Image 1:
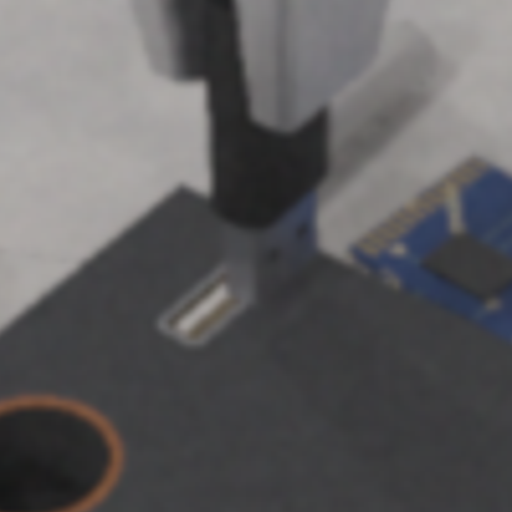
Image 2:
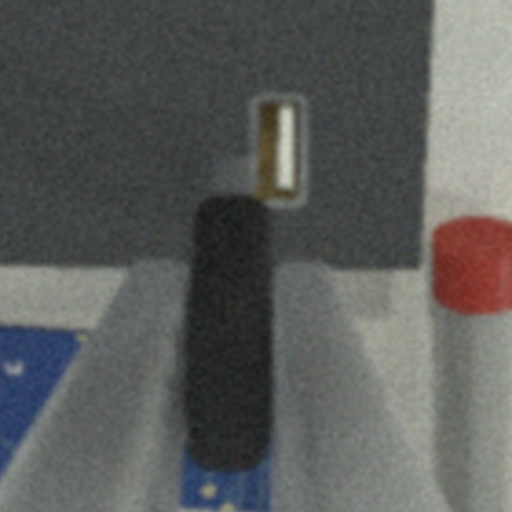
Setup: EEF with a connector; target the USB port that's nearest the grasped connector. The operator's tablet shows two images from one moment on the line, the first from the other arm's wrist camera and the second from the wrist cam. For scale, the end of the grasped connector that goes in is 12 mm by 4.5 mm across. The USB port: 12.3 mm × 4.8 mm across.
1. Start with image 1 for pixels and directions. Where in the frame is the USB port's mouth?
(213,303)
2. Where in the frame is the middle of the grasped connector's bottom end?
(272,272)
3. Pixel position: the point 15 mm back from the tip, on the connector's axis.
(270,170)
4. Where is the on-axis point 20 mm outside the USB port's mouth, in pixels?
(206,168)
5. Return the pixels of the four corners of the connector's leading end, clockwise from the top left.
(223,293), (288,237), (320,252), (255,309)
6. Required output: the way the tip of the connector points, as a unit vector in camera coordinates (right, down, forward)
[-0.01, 0.72, 0.70]
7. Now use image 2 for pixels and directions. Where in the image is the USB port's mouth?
(278,151)
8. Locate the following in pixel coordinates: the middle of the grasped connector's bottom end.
(235,205)
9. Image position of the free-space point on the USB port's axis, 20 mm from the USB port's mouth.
(280,231)
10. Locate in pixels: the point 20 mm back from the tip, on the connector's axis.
(231,292)
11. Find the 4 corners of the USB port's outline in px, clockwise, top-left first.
(257,100), (301,100), (298,201), (256,200)
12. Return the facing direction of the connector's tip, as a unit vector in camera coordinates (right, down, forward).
[0.00, -0.37, 0.93]
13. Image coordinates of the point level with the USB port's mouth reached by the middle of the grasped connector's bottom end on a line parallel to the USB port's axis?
(235,191)
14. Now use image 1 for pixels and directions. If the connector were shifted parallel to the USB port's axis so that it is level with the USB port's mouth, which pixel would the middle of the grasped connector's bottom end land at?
(272,296)
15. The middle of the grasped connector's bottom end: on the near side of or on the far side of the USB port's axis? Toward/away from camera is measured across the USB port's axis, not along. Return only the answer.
Far side
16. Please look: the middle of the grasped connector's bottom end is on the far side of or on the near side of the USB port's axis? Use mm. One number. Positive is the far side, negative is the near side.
0.9
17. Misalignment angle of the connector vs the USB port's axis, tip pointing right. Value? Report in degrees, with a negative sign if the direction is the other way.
0
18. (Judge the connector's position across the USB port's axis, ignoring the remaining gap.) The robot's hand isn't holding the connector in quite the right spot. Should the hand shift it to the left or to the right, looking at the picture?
It should shift it to the left.
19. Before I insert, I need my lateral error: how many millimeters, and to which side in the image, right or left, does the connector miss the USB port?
6.8 mm, right
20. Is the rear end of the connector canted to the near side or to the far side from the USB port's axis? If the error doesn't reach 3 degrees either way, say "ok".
ok
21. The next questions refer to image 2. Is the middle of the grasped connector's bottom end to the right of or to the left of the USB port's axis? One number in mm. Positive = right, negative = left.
-4.7
